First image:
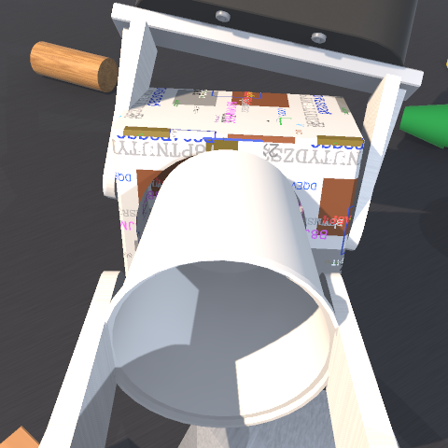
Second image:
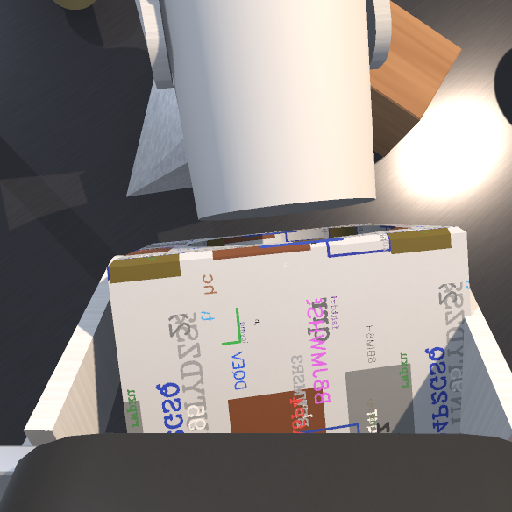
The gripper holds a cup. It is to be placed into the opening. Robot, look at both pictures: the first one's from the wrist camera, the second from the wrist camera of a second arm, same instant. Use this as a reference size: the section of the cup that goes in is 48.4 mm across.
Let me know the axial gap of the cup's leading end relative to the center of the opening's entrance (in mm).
7.5
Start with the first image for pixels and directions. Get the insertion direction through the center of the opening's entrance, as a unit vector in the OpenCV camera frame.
[0.02, -0.57, 0.82]
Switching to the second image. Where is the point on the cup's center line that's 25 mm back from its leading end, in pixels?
x=276, y=118
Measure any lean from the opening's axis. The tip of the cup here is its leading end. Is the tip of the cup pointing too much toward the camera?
Yes
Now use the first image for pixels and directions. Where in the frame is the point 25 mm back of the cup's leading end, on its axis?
x=225, y=259
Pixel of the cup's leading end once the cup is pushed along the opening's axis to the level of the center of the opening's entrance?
x=228, y=206
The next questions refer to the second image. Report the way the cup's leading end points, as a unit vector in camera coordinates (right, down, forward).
[0.11, 0.99, 0.05]
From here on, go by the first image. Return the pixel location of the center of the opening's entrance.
x=221, y=233
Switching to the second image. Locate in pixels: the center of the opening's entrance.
x=291, y=235
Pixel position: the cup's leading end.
x=287, y=210
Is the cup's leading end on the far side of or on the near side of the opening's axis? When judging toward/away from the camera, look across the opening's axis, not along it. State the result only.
near side
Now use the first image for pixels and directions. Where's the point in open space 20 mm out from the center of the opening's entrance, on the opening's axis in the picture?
x=218, y=263
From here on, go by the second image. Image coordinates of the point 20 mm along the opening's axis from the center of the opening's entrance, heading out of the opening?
x=285, y=167
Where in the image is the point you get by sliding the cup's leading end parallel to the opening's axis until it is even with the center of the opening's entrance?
x=289, y=237
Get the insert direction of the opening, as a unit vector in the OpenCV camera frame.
[0.09, 0.99, 0.10]
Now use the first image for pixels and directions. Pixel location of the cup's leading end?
x=227, y=216
